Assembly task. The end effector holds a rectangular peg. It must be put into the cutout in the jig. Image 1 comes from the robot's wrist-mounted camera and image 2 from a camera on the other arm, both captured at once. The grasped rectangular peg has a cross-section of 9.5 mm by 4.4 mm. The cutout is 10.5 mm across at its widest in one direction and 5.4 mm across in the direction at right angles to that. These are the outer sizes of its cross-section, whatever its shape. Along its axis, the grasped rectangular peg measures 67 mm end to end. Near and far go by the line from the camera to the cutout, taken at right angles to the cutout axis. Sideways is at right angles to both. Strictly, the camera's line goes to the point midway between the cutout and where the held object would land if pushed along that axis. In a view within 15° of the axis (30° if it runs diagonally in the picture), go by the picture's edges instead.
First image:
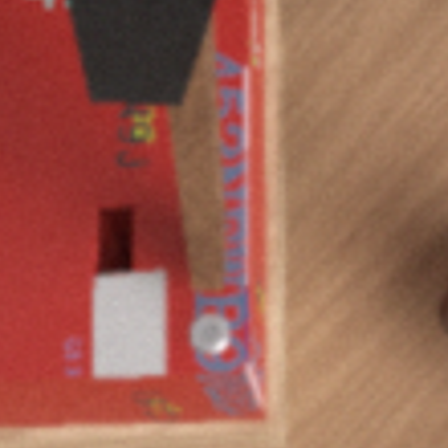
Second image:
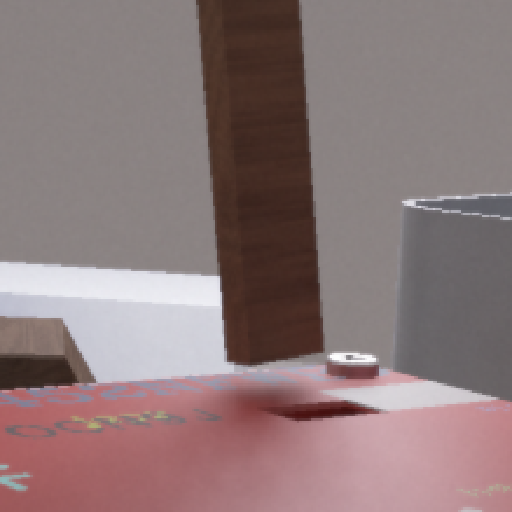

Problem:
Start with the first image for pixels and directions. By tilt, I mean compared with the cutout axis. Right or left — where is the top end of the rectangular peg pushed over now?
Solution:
It is pushed over to the right.
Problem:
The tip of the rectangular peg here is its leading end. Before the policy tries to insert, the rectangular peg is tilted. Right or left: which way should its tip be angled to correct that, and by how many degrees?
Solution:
Right, 7 degrees
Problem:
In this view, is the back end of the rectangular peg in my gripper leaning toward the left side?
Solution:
No
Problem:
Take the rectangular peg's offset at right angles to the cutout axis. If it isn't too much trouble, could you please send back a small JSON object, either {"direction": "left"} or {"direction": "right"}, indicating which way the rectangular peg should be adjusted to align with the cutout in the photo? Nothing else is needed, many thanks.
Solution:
{"direction": "left"}
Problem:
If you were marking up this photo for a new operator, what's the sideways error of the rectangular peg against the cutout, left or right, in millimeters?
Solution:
Right, 11.2 mm
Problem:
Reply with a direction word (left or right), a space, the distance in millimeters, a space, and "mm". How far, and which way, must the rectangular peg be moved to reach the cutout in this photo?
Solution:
left 11.2 mm
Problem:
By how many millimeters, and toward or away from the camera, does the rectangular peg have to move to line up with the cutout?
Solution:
11.0 mm away from the camera.
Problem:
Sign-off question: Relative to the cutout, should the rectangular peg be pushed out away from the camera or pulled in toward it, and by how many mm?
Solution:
Out away from the camera, 11.0 mm
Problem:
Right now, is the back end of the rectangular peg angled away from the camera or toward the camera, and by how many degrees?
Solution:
Away from the camera, 4 degrees
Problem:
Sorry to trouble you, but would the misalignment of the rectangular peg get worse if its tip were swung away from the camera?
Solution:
No
